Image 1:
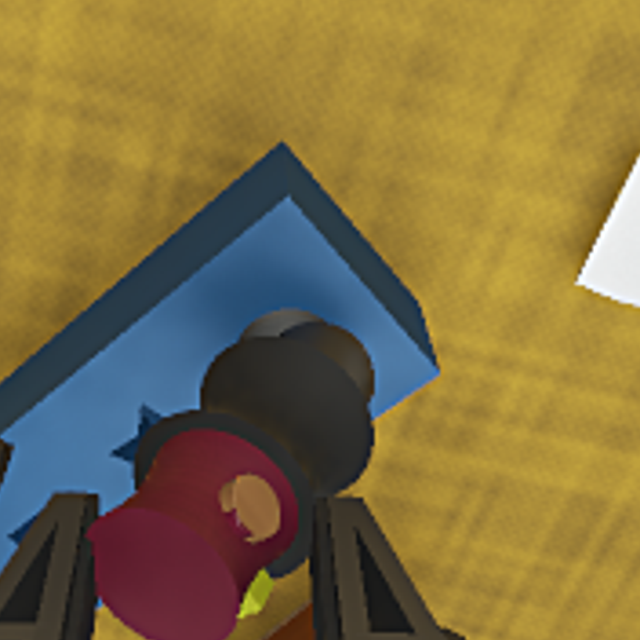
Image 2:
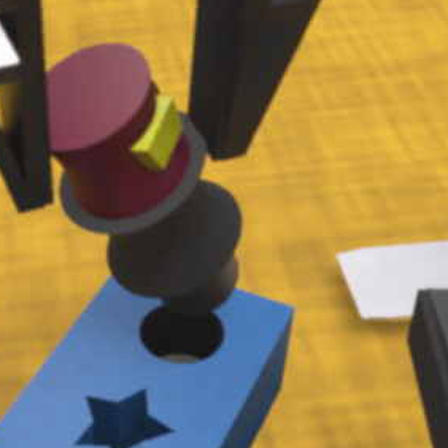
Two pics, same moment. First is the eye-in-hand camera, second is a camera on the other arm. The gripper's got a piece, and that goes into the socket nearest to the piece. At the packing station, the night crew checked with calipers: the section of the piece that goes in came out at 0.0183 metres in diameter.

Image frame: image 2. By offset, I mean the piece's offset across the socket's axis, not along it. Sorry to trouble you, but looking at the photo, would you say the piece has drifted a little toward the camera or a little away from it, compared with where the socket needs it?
away
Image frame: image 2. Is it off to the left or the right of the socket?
right
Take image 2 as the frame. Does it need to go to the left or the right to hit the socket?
left
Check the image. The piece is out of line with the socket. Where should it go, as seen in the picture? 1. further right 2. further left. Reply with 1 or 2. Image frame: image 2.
2
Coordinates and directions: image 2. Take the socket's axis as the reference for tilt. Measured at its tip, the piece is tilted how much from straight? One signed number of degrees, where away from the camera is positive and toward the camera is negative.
+14°
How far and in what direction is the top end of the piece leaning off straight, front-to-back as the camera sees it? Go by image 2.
14° toward the camera
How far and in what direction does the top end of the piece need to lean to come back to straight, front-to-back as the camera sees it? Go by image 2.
14° away from the camera
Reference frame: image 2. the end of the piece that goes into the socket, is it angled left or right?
right
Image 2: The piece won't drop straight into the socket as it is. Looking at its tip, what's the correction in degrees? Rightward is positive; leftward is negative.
-21°
